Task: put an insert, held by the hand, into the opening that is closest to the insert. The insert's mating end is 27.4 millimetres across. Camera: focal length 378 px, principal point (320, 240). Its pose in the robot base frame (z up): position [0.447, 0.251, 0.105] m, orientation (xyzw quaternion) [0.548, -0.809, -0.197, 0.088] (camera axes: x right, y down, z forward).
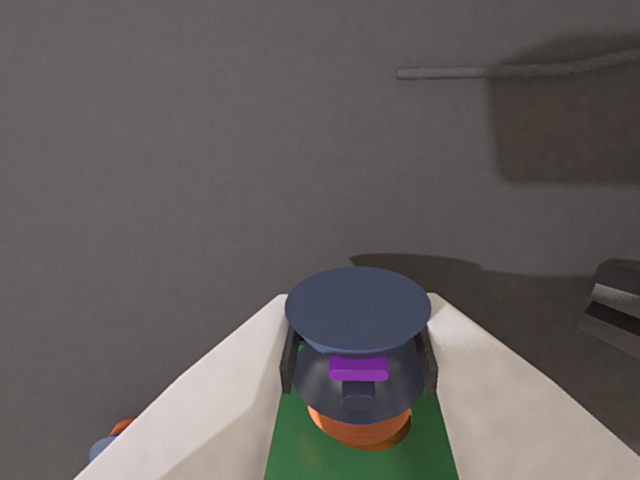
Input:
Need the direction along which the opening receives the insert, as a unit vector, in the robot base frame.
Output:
[-0.89, 0.45, 0.00]

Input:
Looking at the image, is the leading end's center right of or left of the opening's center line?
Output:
left

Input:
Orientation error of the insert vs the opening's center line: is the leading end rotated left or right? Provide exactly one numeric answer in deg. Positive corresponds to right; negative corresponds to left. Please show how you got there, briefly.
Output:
Leading end at (358, 401)
30 mm back along its center line: (356, 307)
If it were straight, that would be at (373, 308)
The difference has a component of 16.9 px left
At about 4.29 px/mm, that's 16.9 / 4.29 = 3.9 mm
Its tail end leans asin(3.9 / 30) = 7° that way, so its leading end points right
Answer: 7

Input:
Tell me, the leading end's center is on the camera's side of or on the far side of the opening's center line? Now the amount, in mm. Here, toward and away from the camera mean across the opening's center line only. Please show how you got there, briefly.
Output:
Leading end at (358, 401), opening at (363, 405)
Gap along the axis ≈ 6.5 mm
Pushed straight in, it lands at (355, 418)
Its miss has a component of 13.9 px towards the camera
Scale that way ≈ 2.88 px/mm
Offset = 13.9 / 2.88 = 4.8 mm
Answer: 4.8 mm to the camera's side

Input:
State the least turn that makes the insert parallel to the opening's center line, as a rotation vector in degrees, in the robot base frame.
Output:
[0, 0, -8]

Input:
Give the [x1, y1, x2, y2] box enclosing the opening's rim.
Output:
[314, 369, 412, 451]

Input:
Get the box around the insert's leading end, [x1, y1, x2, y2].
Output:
[310, 366, 408, 444]

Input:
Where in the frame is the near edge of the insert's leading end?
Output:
(351, 444)

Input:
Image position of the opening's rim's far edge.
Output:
(368, 371)

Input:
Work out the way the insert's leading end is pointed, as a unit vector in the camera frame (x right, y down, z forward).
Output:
[0.06, 0.91, 0.41]

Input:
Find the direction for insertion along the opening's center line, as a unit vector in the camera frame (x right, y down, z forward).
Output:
[-0.08, 0.90, 0.42]

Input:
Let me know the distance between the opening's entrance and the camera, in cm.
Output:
11.9 cm

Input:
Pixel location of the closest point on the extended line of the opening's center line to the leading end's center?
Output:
(365, 388)
